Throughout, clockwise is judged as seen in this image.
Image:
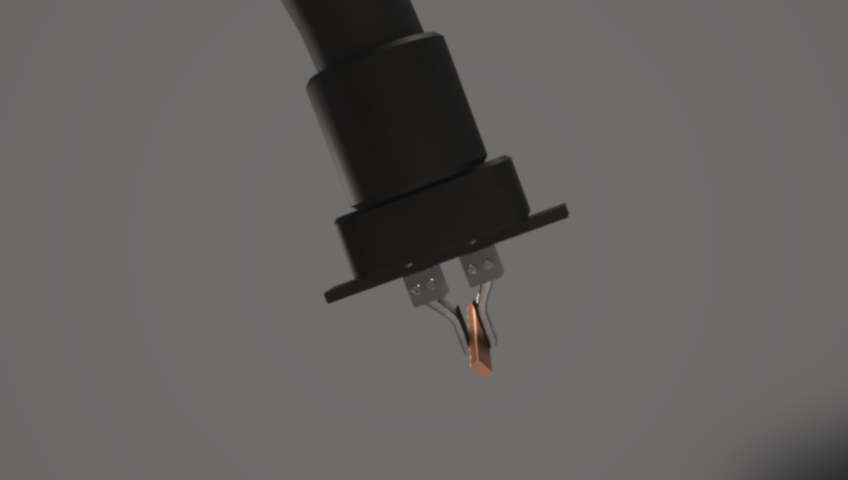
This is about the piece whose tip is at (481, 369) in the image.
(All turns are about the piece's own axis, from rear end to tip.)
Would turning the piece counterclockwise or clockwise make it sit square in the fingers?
clockwise
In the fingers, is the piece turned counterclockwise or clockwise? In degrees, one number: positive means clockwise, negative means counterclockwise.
-22
